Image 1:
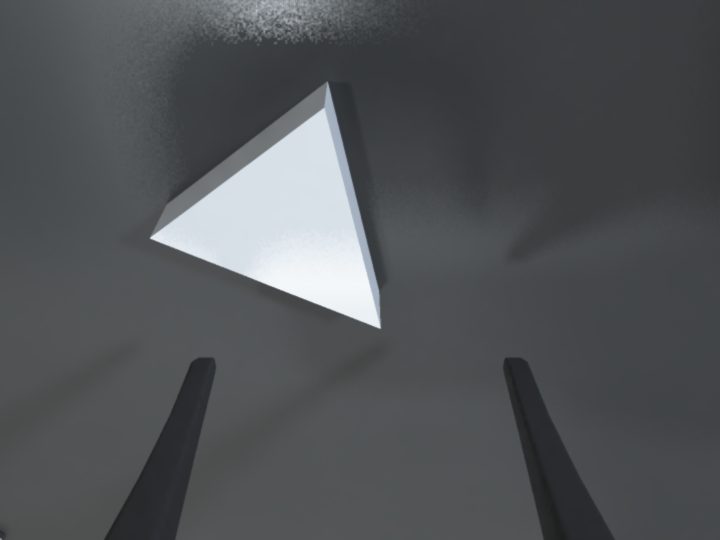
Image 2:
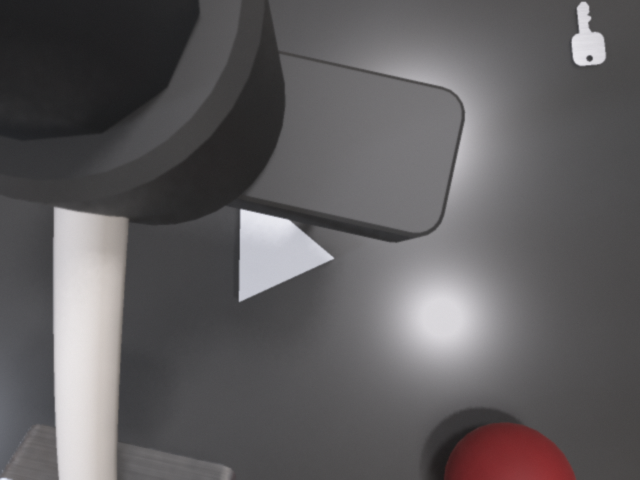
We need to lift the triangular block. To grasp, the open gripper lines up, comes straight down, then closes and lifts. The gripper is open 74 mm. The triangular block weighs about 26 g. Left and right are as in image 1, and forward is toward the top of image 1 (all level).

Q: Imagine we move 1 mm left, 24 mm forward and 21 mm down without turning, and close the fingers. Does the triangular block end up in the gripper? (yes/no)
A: no

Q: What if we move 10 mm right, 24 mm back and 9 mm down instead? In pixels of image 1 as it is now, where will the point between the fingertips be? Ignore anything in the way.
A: (394, 398)

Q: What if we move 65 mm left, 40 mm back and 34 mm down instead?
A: (169, 373)

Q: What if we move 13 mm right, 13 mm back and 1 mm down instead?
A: (406, 394)

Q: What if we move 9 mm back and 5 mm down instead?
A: (359, 372)

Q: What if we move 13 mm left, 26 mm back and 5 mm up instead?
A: (311, 444)

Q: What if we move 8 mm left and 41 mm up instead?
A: (320, 509)

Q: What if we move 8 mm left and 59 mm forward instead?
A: (317, 154)
